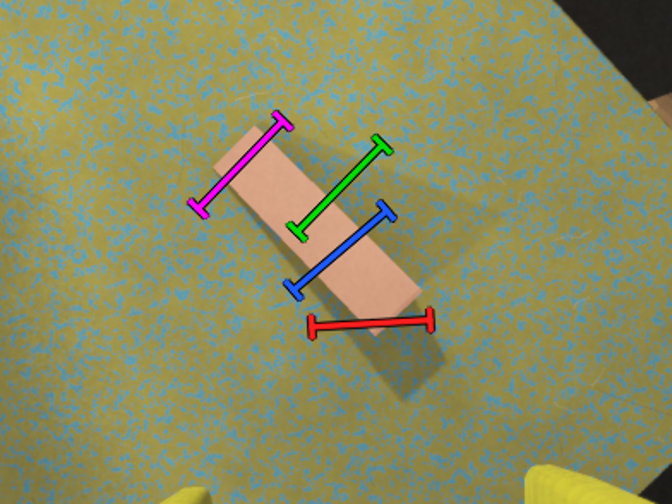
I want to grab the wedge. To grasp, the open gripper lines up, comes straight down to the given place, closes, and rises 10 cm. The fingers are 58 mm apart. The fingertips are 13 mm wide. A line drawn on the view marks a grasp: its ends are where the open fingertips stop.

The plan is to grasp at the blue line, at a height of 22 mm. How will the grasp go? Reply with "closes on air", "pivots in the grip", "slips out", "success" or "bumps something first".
success
